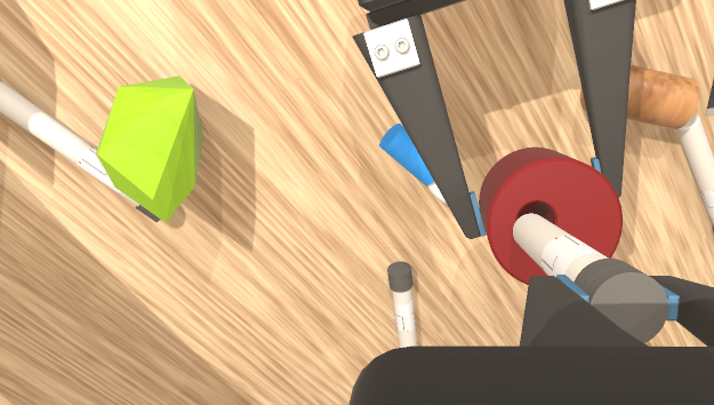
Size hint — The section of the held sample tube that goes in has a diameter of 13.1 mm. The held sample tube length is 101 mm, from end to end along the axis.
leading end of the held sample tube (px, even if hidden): (530, 230)
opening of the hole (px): (536, 221)
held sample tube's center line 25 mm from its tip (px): (545, 242)
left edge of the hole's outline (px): (517, 220)
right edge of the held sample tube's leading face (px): (546, 230)
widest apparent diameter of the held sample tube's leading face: 32 px
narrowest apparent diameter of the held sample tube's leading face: 31 px
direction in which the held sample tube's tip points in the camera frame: [0.01, -0.20, 0.98]

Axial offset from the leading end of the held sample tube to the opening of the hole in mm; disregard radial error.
Hard to tell when looking along the axis: about 0 to 17 mm. A side view would help.
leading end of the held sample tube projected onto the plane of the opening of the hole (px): (529, 230)
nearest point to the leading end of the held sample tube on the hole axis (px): (536, 221)

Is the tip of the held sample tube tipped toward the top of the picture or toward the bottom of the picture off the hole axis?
down

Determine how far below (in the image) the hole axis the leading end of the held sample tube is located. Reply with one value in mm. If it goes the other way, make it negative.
4

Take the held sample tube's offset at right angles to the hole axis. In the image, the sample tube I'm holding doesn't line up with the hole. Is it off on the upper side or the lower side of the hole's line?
lower

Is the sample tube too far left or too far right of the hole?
left

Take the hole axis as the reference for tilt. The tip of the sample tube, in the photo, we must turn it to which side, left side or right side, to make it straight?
right

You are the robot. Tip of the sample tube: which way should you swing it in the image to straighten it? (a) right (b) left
a
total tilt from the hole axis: 4°
